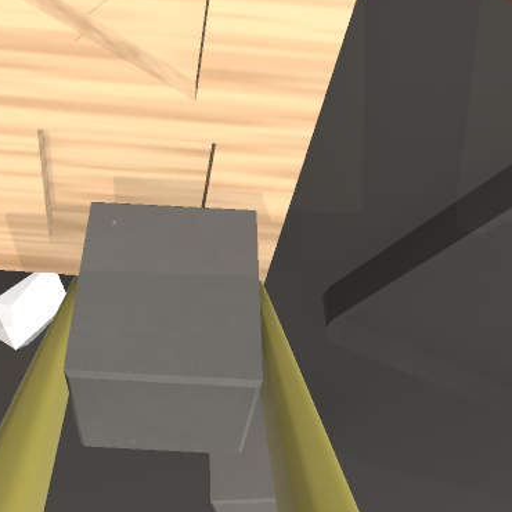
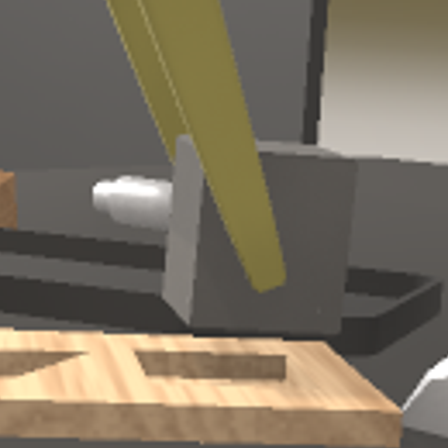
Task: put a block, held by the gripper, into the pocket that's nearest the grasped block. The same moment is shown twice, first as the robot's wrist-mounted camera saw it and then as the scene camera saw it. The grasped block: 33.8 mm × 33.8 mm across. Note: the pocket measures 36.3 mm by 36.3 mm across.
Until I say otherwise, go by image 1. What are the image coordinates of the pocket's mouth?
(125, 197)
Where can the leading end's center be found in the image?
(172, 252)
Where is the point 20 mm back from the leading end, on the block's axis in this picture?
(167, 329)
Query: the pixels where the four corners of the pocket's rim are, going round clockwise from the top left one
(37, 129), (215, 143), (196, 253), (49, 242)
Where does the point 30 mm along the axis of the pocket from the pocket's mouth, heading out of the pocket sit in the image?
(113, 309)
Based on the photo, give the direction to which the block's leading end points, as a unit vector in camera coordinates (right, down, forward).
[0.04, -0.79, 0.61]
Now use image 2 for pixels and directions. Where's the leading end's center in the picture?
(247, 319)
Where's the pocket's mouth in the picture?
(222, 368)
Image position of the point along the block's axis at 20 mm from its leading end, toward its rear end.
(256, 232)
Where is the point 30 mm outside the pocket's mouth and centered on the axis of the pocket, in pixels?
(231, 233)
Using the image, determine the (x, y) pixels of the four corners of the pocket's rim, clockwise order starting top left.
(132, 349), (287, 355), (320, 389), (149, 383)
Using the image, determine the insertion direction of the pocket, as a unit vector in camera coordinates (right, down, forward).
[-0.07, 0.99, 0.14]
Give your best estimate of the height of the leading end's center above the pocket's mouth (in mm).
9
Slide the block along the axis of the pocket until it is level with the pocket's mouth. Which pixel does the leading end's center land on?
(244, 359)
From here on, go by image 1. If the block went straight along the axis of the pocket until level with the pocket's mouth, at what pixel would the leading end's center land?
(173, 221)
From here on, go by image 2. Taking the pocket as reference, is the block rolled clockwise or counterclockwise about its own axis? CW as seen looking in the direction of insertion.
Counterclockwise
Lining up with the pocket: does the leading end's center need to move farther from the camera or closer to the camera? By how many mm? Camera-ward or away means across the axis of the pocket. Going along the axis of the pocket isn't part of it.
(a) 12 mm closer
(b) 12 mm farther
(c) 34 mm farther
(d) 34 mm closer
a
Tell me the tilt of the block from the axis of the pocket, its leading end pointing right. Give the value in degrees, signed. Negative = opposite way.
-1.6
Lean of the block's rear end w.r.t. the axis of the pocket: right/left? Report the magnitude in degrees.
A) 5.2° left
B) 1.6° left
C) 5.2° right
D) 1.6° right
D
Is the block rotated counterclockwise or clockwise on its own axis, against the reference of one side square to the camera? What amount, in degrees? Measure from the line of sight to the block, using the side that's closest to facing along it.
14.1° counterclockwise
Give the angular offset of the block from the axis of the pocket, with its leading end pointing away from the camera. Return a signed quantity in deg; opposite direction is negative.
+0.9
